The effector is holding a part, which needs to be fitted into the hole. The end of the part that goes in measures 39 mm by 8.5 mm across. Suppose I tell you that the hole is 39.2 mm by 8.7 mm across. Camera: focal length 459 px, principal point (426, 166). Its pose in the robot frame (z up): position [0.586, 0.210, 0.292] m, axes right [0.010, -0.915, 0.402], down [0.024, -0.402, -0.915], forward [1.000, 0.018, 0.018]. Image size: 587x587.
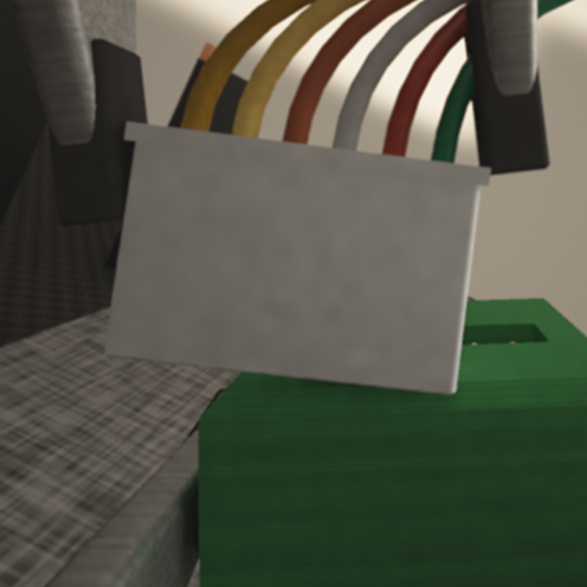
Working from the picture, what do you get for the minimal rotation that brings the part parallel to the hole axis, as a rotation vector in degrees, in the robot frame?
[-8, -1, 0]
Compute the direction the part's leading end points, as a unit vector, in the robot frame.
[-0.02, -0.28, -0.96]
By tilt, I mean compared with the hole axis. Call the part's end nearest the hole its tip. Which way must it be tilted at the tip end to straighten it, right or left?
right
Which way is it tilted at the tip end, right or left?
left
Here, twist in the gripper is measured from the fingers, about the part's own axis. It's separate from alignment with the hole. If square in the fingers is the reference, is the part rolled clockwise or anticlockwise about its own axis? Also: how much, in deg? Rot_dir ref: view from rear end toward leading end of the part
0°
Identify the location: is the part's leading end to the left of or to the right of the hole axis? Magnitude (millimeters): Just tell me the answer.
Left, 16.9 mm
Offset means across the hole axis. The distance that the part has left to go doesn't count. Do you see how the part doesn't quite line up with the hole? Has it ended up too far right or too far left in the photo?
It's ended up too far left.
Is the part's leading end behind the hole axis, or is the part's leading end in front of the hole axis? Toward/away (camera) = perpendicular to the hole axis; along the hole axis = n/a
In front
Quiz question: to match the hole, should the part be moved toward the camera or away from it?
Away from it
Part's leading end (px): (290, 361)
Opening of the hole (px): (416, 336)
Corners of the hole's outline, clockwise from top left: (295, 330), (534, 323), (550, 342), (280, 350)
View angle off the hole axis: 71°
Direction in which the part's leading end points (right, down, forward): [-0.13, 0.99, -0.04]
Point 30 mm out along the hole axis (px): (412, 142)
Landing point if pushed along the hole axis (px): (290, 387)
